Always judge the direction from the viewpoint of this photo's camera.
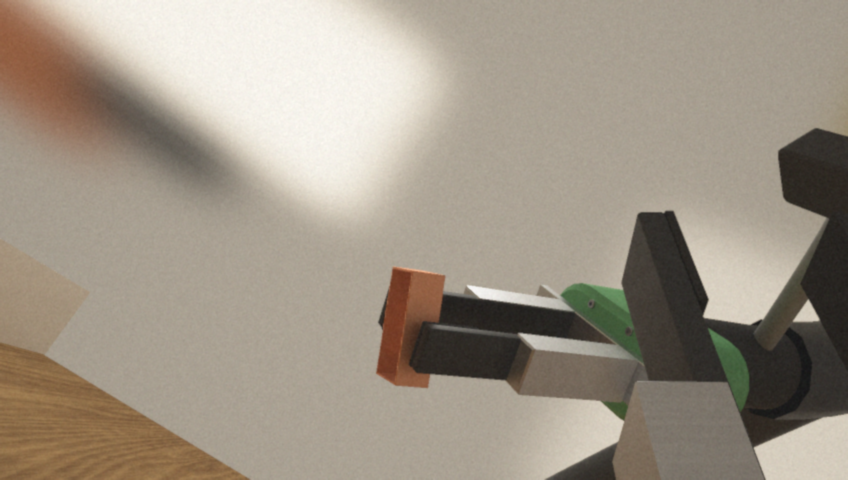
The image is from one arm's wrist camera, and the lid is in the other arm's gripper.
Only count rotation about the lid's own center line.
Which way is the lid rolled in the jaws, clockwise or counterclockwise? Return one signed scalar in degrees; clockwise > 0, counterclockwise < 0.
-18
